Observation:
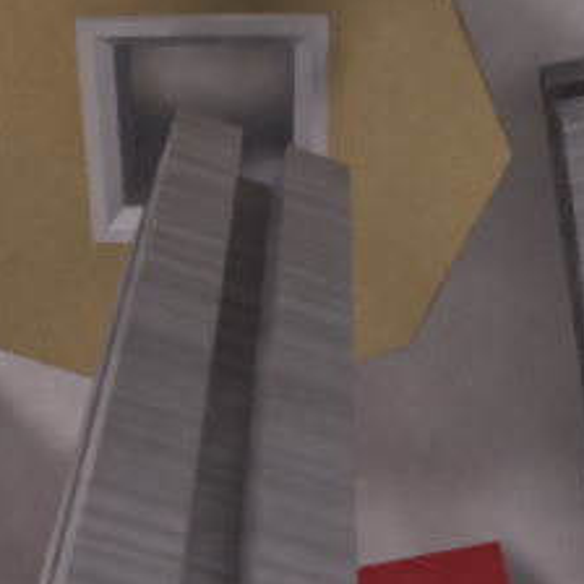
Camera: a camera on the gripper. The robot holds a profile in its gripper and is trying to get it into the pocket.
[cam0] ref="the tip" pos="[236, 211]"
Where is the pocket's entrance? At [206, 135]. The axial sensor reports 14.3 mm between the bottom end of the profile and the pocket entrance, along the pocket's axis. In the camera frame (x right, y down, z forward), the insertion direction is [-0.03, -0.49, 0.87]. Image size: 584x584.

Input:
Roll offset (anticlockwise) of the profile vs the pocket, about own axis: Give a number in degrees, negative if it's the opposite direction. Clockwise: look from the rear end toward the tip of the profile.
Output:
-20
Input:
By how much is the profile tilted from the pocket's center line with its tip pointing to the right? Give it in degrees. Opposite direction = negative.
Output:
2
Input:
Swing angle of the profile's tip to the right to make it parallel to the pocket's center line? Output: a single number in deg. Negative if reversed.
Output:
-2
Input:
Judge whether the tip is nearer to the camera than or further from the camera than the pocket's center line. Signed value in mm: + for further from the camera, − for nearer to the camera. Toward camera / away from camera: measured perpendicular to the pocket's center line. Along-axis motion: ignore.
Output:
2.6
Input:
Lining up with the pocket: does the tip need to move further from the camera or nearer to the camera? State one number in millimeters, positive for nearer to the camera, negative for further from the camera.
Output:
2.6
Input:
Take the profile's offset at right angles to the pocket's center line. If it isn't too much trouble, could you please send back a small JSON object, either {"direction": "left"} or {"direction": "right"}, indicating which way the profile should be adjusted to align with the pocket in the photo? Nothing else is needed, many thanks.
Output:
{"direction": "left"}
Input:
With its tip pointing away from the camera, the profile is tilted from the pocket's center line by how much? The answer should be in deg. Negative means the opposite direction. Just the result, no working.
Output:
0
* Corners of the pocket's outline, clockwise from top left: [111, 52], [294, 51], [295, 213], [122, 214]
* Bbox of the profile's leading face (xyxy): [126, 106, 350, 309]
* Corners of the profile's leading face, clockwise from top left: [179, 106], [350, 165], [288, 309], [126, 255]
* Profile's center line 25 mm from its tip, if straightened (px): [230, 329]
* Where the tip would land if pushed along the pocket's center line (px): [239, 157]
